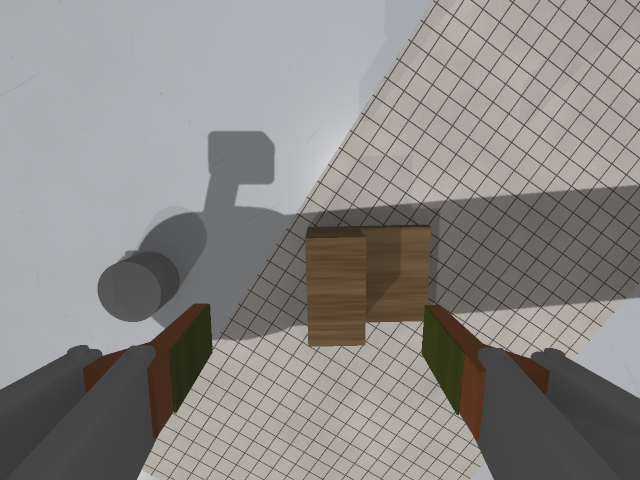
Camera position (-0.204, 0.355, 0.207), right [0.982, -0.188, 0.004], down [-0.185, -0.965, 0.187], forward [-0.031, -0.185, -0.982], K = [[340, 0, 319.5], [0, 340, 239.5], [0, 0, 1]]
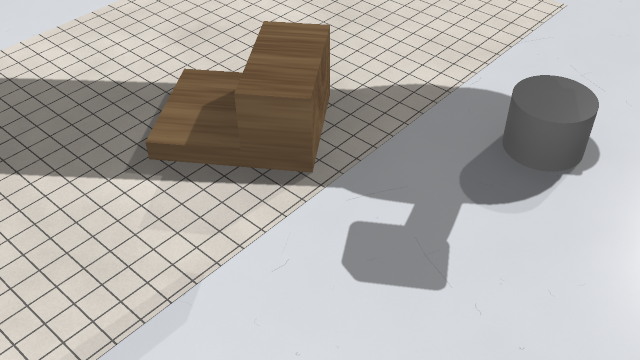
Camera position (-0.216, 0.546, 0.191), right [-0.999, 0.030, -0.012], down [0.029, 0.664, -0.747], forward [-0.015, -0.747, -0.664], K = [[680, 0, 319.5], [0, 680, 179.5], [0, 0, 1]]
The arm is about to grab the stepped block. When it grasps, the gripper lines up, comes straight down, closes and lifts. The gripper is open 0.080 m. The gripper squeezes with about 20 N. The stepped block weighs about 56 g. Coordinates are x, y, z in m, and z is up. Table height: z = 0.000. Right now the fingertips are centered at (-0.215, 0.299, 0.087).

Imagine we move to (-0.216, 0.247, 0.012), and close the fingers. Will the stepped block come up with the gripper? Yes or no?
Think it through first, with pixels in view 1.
Open fingertips: (268, 351) and (397, 352)
Their height above the table: 0.012 m
Way in: clear.
Between the pads: nothing. They close 0.008 m to the side of it.
Answer: No

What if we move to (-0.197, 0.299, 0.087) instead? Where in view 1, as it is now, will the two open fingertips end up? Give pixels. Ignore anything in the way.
(259, 319) and (471, 321)

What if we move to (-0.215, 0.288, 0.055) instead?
(237, 321) and (406, 322)

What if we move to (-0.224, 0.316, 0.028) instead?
(221, 253) and (370, 254)

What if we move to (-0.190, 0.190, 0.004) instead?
(326, 415) and (445, 416)

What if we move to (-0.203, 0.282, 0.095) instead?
(250, 375) and (470, 376)

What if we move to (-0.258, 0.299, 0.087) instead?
(103, 346) and (313, 348)

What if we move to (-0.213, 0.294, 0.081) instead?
(225, 332) and (427, 333)
